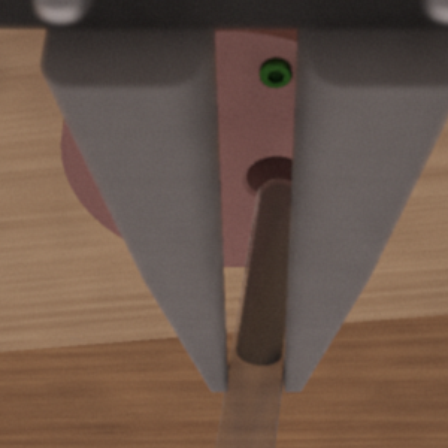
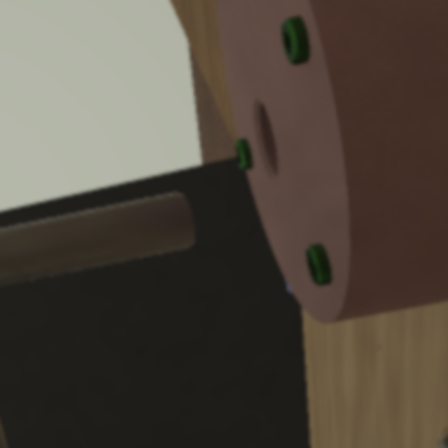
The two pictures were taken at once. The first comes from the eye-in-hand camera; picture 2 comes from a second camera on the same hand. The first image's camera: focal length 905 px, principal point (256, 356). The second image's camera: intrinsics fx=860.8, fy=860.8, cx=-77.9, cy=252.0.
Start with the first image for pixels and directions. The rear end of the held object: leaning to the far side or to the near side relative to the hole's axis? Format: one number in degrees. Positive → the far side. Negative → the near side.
-6
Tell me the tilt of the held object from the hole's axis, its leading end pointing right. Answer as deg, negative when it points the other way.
6
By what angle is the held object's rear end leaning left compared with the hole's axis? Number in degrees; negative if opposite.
6
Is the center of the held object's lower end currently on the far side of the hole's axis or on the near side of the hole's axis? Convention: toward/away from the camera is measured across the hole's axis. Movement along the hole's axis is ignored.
Near side
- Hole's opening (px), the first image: (276, 179)
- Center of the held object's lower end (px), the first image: (281, 195)
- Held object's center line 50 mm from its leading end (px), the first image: (252, 398)
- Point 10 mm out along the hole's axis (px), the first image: (276, 214)
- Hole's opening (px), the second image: (265, 140)
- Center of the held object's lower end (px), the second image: (186, 219)
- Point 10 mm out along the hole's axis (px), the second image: (208, 153)
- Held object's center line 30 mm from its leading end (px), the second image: (15, 254)
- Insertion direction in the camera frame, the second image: [0.96, -0.21, -0.20]
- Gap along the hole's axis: 17 mm
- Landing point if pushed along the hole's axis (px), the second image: (291, 196)
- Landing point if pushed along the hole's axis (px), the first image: (279, 132)
